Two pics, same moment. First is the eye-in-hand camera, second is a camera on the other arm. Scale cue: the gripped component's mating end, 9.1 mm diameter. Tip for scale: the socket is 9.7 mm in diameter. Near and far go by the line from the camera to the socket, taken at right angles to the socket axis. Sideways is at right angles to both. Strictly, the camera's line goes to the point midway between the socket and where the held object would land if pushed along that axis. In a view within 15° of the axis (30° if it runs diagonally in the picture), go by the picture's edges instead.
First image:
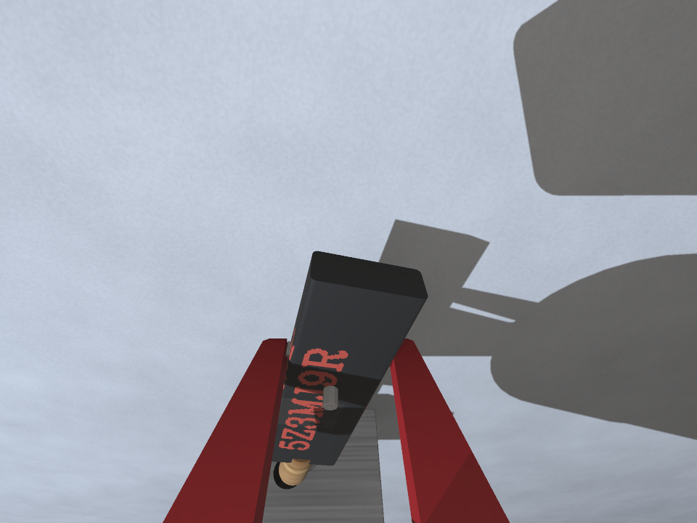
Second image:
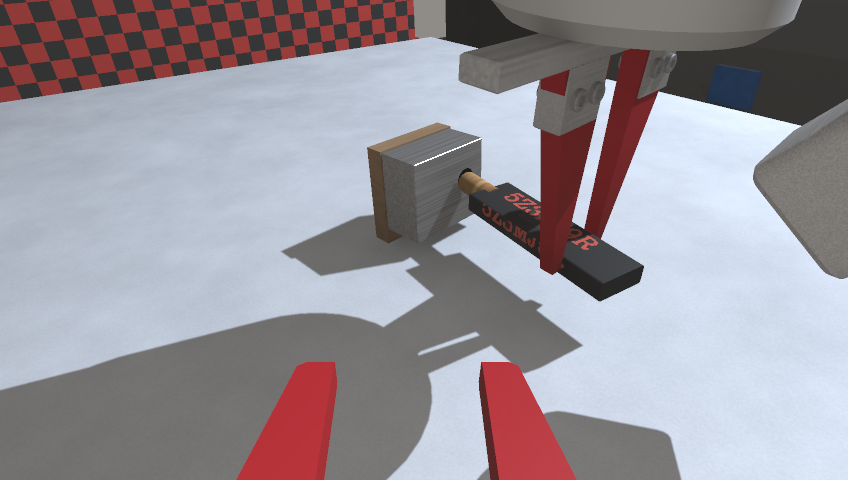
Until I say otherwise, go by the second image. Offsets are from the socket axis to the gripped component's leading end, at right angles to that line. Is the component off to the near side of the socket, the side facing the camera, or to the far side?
near
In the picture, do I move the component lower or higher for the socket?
Move it higher in the picture.
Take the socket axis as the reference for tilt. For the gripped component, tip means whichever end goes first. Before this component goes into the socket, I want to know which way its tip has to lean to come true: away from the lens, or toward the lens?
Toward the lens
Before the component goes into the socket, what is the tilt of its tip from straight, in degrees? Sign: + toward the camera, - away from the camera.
-10°
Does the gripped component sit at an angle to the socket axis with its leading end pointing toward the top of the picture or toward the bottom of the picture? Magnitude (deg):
Up, 9°
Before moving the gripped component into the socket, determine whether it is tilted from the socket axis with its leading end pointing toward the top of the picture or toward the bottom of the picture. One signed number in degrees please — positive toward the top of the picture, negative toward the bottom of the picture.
+9
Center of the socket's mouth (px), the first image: (288, 471)
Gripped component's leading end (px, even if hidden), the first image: (293, 469)
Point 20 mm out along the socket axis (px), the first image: (281, 448)
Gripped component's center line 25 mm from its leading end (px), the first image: (306, 435)
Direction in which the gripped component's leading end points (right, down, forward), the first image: [-0.25, 0.76, 0.61]
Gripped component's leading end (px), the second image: (466, 181)
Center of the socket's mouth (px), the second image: (465, 178)
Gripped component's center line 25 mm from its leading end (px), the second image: (503, 205)
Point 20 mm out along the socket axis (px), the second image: (501, 192)
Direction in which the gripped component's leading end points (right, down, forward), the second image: [-0.51, -0.46, 0.73]
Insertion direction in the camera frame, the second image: [-0.69, -0.35, 0.63]
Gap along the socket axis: 2.1 mm
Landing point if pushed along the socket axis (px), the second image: (463, 180)
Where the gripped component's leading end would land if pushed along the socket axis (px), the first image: (293, 471)
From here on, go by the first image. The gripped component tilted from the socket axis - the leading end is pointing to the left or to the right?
Left
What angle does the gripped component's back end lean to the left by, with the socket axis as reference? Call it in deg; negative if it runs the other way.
-13
